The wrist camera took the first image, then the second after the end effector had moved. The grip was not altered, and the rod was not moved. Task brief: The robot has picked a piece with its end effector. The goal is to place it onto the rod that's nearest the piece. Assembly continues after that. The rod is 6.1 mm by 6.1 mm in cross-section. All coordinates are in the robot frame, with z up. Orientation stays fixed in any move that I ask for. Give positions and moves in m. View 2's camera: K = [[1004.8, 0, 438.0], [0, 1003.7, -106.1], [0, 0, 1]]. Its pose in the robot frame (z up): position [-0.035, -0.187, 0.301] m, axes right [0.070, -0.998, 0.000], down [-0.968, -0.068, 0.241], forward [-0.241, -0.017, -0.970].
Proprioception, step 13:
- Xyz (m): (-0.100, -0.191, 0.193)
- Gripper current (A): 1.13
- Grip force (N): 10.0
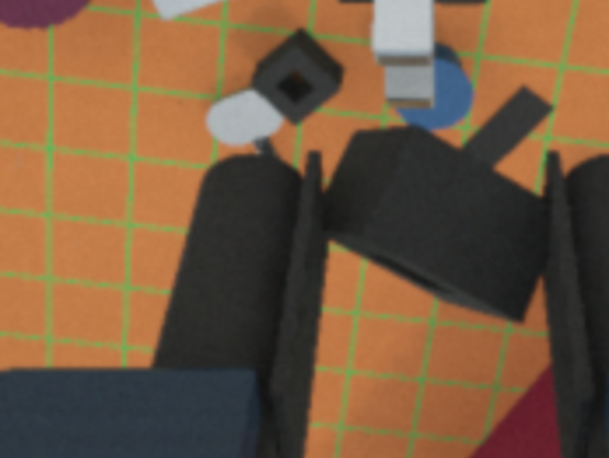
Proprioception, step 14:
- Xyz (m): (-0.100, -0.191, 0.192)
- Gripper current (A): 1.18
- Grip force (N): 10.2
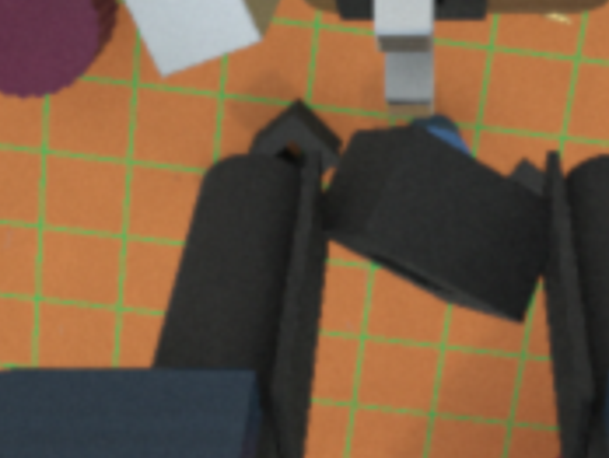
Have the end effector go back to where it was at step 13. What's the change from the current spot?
(0.000, 0.000, 0.001)
